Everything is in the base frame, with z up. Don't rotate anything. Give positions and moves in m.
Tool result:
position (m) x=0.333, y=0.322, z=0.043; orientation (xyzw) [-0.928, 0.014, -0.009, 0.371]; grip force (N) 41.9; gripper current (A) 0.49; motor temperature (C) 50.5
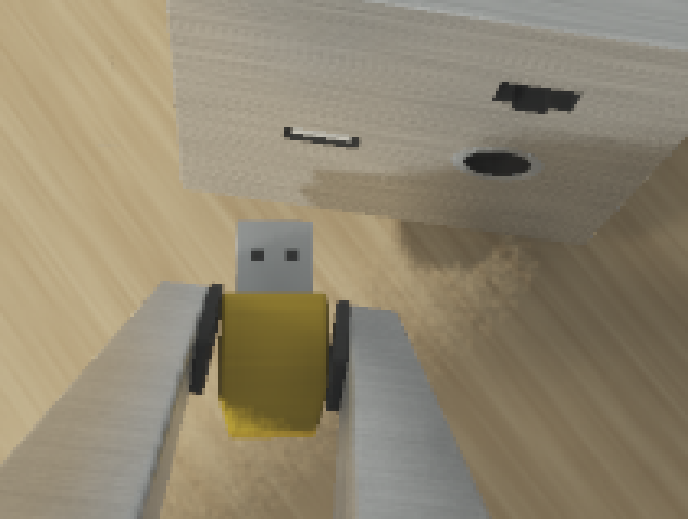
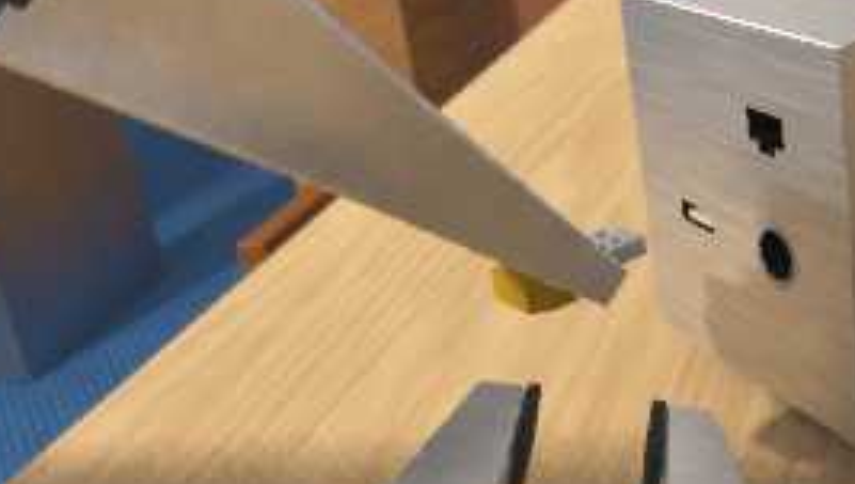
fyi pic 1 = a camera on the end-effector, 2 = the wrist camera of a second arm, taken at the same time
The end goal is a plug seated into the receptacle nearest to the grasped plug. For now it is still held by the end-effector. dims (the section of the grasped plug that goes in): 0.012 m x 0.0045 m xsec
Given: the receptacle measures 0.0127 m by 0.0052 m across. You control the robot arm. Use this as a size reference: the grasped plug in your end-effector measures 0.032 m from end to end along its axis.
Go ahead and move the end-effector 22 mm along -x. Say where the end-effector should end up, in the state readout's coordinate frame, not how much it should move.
x=0.311, y=0.322, z=0.043
